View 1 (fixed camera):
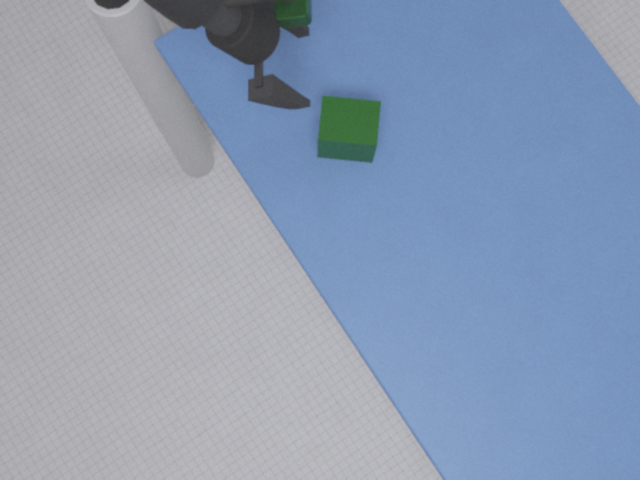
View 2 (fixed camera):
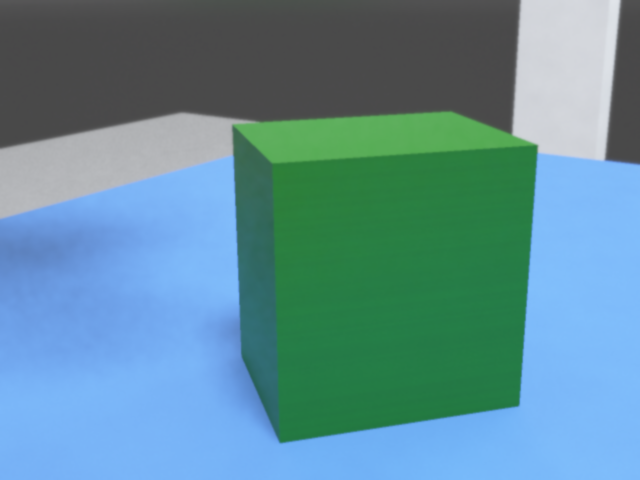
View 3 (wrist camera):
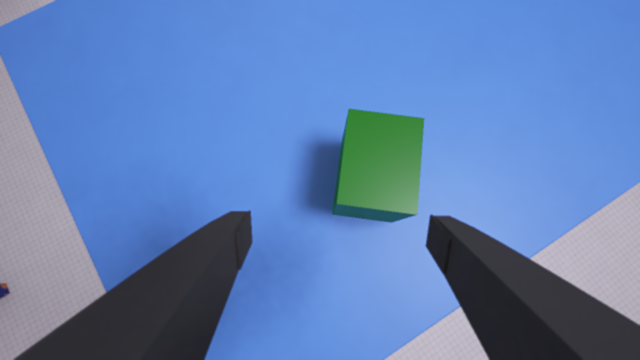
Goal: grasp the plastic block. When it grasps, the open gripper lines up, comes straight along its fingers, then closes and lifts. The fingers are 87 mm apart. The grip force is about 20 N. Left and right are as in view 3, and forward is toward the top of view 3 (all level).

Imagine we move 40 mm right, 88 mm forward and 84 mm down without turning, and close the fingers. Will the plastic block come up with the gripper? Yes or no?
No
